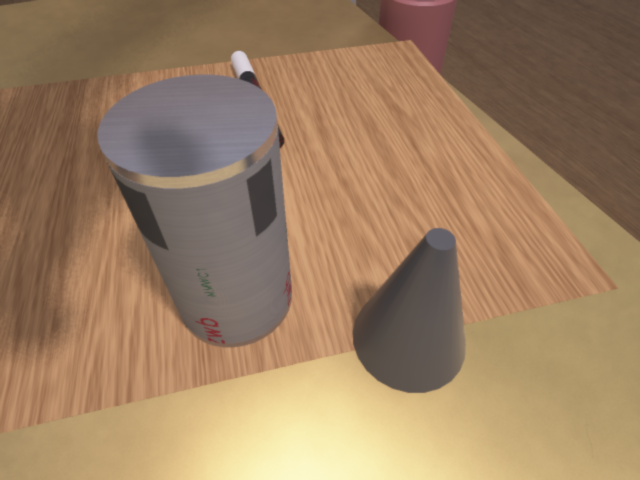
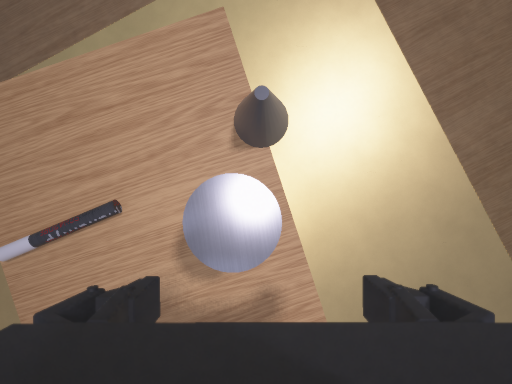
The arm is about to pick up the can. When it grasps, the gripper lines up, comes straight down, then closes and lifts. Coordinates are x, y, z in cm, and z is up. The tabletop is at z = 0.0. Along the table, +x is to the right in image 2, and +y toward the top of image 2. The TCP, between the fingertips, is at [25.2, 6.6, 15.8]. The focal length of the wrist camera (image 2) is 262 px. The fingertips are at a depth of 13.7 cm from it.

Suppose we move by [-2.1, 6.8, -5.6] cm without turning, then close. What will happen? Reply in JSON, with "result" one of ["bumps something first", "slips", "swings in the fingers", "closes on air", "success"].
{"result": "slips"}
